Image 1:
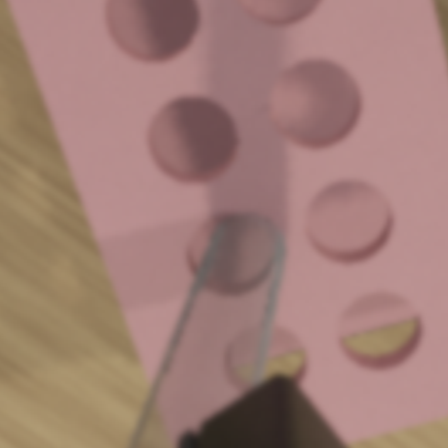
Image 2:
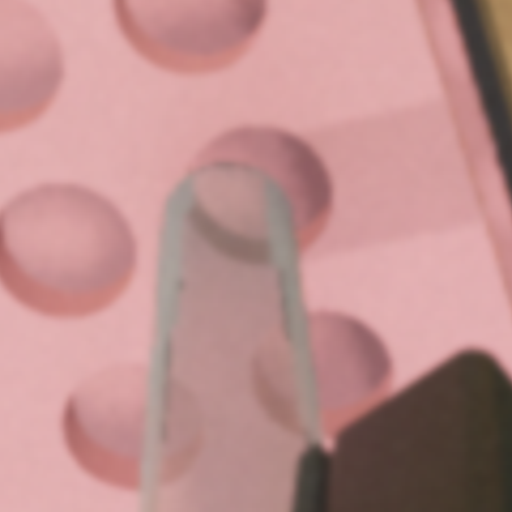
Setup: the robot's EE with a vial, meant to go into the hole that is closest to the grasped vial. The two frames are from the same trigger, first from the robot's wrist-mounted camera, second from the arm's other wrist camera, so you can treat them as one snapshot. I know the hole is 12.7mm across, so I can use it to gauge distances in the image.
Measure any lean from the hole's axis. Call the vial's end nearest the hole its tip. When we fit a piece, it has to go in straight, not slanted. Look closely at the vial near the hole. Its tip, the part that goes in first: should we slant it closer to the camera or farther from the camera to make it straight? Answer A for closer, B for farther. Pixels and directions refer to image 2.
A

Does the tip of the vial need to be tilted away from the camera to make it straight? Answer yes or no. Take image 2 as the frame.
no

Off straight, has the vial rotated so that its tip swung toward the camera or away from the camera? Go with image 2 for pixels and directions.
Away from the camera

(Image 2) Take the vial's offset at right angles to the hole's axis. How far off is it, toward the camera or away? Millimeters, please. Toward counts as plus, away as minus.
-2.3 mm

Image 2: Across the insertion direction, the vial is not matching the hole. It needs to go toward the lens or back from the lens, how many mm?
Toward the lens, 2.3 mm.

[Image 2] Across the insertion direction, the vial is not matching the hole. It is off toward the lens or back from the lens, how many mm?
Back from the lens, 2.3 mm.

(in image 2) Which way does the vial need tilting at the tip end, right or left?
Right

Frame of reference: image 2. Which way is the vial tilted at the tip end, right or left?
Left

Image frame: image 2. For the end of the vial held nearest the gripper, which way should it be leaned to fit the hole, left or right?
left

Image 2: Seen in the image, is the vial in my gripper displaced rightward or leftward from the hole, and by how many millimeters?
Leftward, 2.1 mm
